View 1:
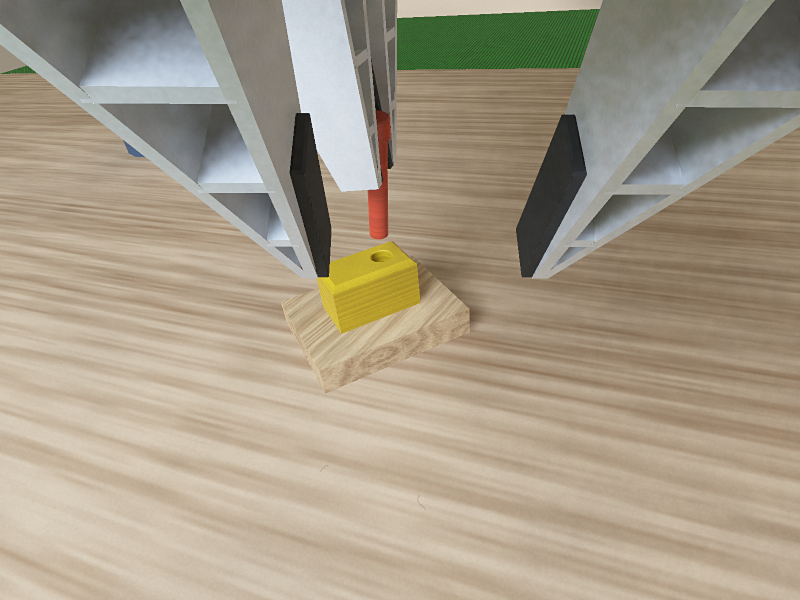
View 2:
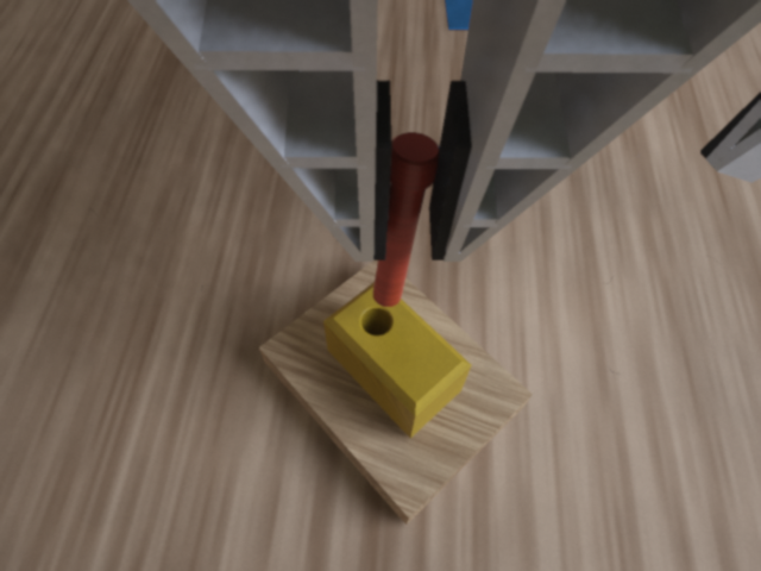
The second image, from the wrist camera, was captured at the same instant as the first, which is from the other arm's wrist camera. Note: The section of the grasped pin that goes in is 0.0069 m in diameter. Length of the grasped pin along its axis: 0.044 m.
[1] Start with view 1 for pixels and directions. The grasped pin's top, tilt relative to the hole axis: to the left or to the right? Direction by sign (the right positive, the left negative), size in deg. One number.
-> 5.0
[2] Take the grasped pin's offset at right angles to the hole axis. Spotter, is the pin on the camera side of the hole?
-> Yes
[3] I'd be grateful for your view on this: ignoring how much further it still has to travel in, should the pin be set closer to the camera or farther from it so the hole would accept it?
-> farther
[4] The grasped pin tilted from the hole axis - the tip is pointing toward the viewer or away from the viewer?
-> Away
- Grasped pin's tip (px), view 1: [378, 233]
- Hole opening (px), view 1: [381, 255]
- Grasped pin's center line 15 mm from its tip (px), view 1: [377, 198]
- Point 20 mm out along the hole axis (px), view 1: [374, 208]
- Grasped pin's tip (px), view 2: [386, 295]
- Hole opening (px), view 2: [376, 321]
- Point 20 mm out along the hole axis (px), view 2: [377, 280]
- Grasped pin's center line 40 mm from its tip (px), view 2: [412, 164]
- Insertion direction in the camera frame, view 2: [-0.02, 0.51, 0.86]
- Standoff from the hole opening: 11.2 mm
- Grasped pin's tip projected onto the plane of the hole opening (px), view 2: [385, 316]
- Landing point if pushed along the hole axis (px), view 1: [382, 259]
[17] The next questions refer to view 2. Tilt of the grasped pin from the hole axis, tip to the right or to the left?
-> Left
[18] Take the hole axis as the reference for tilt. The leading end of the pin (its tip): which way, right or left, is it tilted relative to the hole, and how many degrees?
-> Left, 4.9°
